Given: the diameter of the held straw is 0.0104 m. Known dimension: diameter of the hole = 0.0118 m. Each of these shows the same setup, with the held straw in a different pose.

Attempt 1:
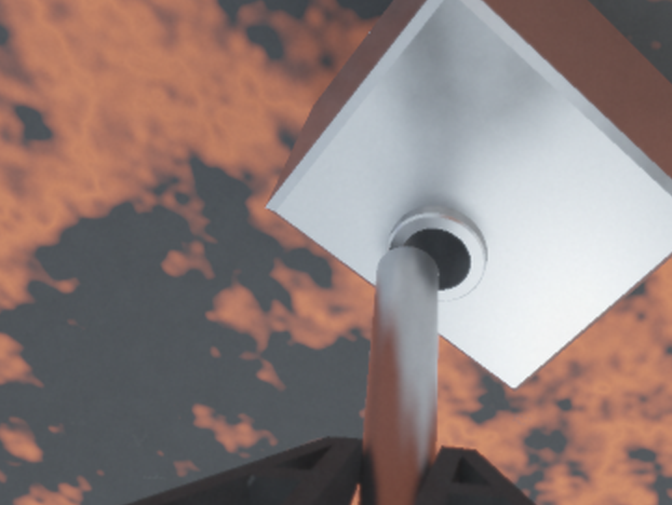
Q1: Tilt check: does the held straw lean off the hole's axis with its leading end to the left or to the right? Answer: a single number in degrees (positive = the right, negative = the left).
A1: -7

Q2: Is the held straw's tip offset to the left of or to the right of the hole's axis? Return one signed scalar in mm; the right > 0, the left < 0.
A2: -4.0
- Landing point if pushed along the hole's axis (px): (408, 270)

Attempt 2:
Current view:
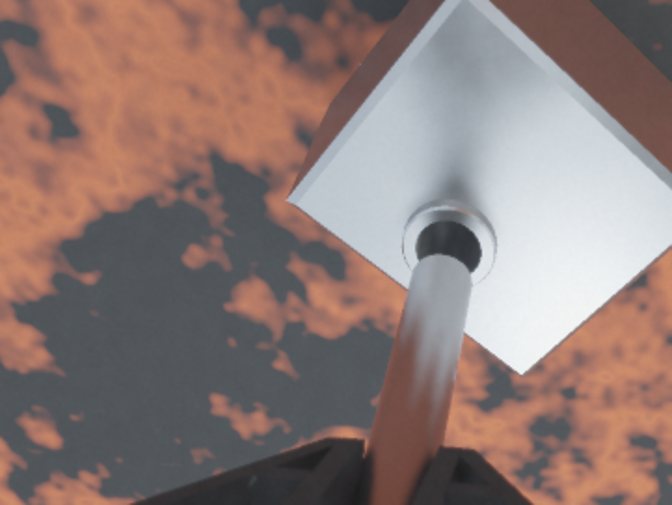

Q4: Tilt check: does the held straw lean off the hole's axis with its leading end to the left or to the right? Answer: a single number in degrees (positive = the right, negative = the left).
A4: 0

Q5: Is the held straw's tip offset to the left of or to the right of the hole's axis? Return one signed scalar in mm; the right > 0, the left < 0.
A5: 0.0
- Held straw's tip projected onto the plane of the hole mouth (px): (448, 251)

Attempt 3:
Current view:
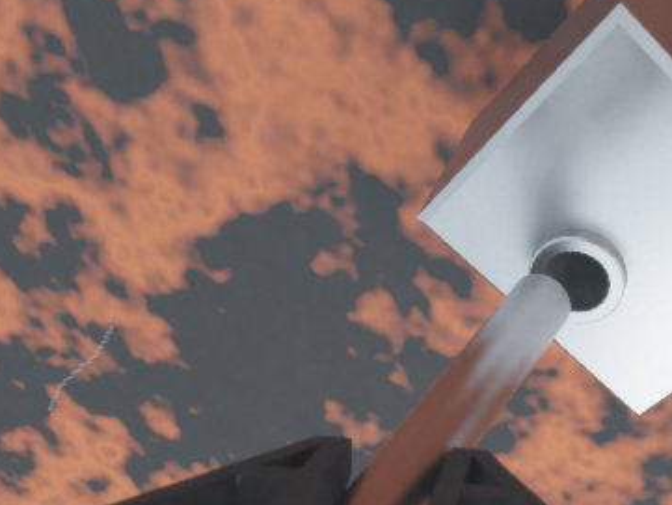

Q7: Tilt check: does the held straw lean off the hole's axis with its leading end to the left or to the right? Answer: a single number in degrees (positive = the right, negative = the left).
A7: 11

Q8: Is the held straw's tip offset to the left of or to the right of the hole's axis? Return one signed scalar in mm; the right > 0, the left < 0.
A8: -4.3
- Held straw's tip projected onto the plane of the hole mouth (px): (547, 287)

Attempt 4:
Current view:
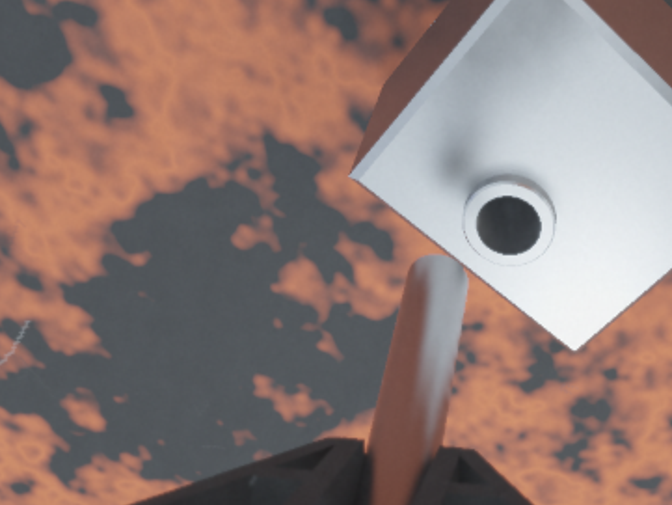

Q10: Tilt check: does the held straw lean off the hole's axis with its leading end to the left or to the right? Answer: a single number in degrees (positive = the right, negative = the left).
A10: -1

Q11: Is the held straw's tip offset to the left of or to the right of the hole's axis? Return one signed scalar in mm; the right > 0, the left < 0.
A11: -10.3
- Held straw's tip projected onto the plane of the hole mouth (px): (448, 232)

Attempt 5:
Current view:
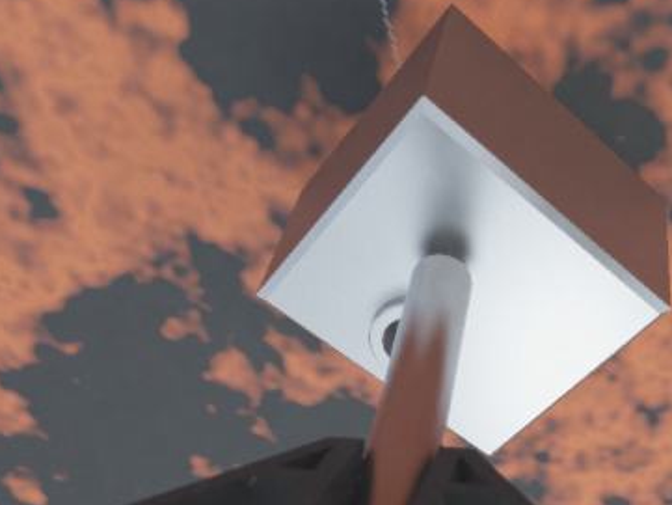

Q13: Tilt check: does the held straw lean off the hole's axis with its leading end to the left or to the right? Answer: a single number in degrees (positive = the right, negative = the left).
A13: 0

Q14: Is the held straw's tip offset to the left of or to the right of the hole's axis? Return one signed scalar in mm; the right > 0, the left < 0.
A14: 2.2
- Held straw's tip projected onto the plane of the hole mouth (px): (443, 276)

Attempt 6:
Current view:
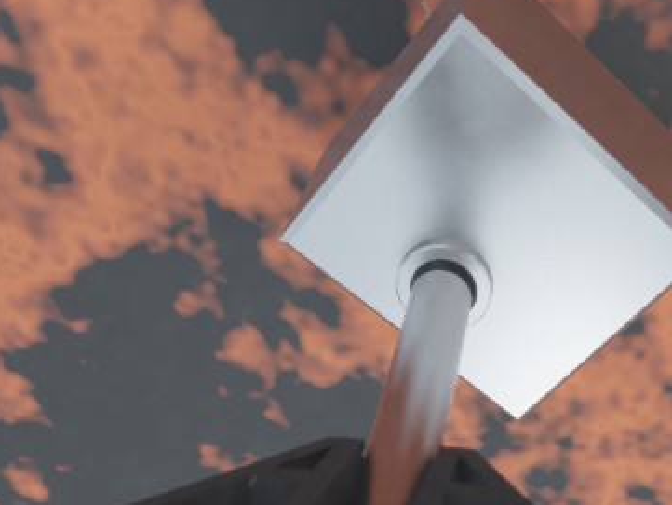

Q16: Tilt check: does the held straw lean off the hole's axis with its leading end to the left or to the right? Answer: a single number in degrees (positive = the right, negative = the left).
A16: 0

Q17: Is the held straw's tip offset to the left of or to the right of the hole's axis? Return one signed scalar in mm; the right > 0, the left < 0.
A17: -0.1
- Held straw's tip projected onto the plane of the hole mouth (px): (442, 291)

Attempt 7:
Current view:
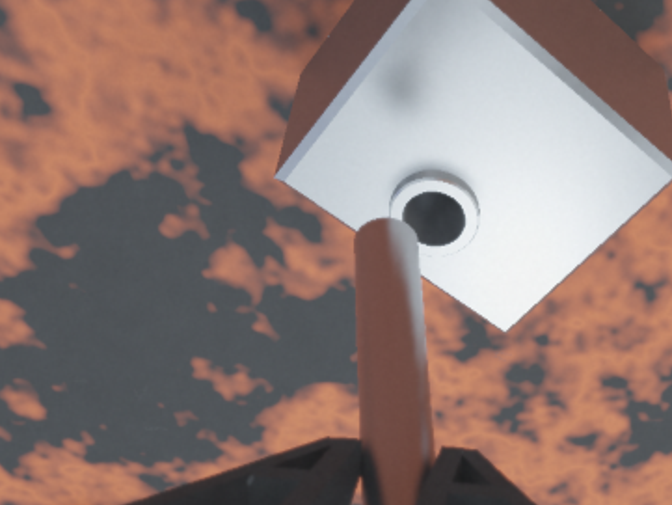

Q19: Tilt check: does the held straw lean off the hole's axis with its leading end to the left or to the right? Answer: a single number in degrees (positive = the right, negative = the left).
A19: -7

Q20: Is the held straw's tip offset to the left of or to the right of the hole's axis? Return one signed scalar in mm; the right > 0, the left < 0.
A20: -7.8
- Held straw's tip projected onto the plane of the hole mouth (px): (394, 171)
